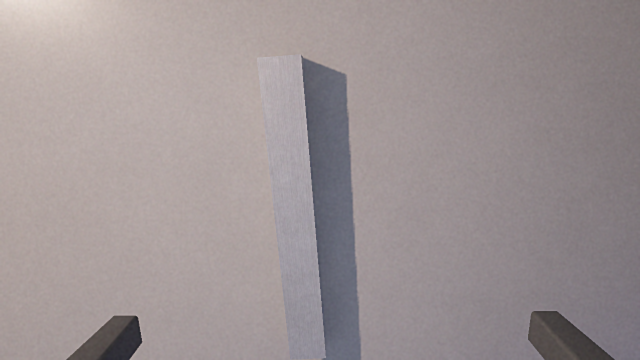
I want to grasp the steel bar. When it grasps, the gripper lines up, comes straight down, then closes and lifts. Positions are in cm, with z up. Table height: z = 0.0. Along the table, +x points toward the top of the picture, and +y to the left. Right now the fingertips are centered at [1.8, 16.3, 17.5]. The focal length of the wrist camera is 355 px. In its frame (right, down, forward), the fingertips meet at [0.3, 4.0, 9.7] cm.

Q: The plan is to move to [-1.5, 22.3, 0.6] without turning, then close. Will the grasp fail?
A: No

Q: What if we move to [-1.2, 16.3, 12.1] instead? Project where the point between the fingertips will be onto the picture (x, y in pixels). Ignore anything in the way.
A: [329, 308]

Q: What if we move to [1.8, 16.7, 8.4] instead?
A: [322, 214]
